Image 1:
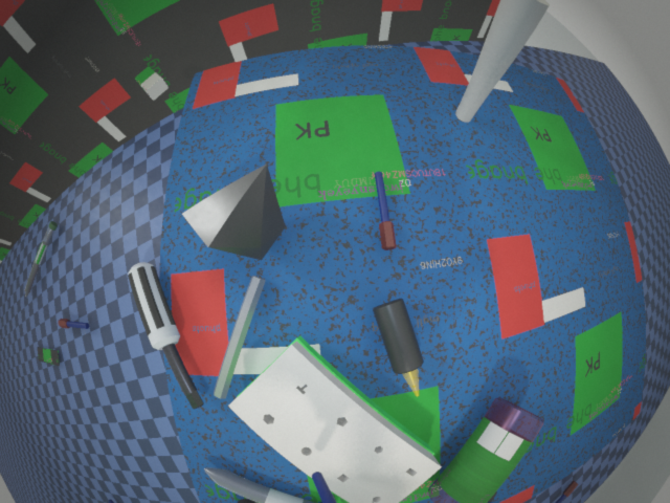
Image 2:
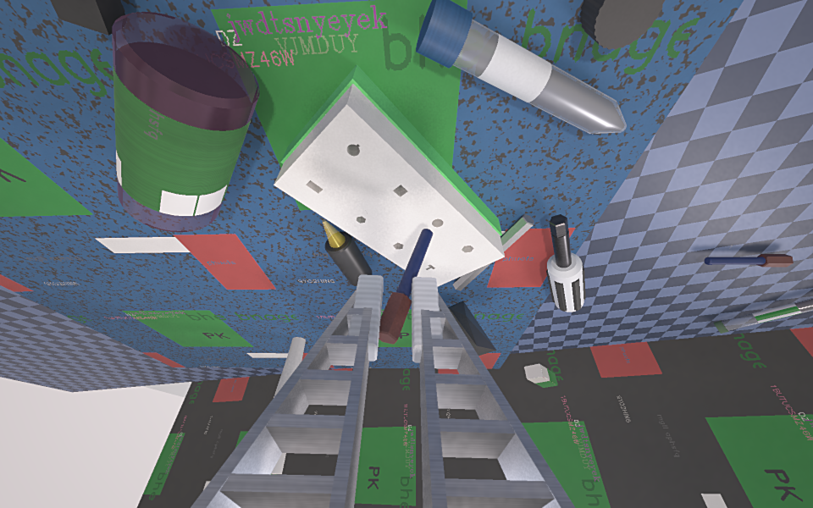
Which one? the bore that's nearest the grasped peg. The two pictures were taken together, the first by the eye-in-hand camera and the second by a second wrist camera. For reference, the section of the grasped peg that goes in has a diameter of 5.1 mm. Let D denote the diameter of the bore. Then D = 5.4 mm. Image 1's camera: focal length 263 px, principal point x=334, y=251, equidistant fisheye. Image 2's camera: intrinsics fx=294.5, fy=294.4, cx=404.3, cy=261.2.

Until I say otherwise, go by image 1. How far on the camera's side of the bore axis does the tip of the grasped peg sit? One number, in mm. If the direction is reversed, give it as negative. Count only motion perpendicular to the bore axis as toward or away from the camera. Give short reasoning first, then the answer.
Image 1: tip at x=316, y=475, bore at x=306, y=451
Image 2: tip at x=427, y=232, bore at x=437, y=223
Let g be the gap along the axis, d the offset away from image 1's camera, and s the offset to the right in image 1
s ≈ 6.9 mm
In image 1 it looks 10.9 mm out along the axis: 0.52 g + 0.85 d - 0.04 s = 10.9
In image 2 it looks 3.5 mm out along the axis: 0.71 g - 0.65 d - 0.25 s = 3.5
Solving: g = 12.4 mm, d = 5.5 mm
So: -5.5
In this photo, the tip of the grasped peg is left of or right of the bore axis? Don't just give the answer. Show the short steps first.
Tip at x=316, y=475, bore at x=306, y=451
Gap along the axis ≈ 12.4 mm
Pushed straight in, it lands at x=318, y=462
Its miss has a component of 13.9 px right
Scale that way ≈ 2.01 px/mm
Offset = 13.9 / 2.01 = 6.9 mm
So: right
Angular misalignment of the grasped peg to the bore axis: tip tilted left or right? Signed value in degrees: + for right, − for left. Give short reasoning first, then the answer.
Tip at x=316, y=475
20 mm back along its center line: x=328, y=499
If it were straight, that would be at x=312, y=500
The difference has a component of 15.1 px right
At about 2.52 px/mm, that's 15.1 / 2.52 = 6.0 mm
Its tail end leans asin(6.0 / 20) = 17° that way, so its tip points left
So: -17
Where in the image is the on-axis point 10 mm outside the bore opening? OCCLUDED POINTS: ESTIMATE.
x=304, y=461
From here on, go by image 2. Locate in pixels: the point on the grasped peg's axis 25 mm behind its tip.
x=409, y=277
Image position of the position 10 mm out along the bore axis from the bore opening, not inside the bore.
x=438, y=239
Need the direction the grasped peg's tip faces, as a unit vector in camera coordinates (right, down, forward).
[0.32, -0.74, 0.59]
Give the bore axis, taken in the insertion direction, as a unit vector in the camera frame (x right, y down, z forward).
[0.02, -0.80, 0.61]
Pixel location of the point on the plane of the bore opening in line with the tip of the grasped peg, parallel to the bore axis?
x=426, y=212
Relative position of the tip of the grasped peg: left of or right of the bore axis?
left
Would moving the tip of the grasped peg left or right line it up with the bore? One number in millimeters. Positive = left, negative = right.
-4.7
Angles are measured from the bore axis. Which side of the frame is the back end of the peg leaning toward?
Left
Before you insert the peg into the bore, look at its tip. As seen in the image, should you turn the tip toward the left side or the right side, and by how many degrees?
The left side, 17 degrees
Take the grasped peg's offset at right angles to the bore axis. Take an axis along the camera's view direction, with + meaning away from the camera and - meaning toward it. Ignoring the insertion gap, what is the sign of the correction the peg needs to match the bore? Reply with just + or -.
+
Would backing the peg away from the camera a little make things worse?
No
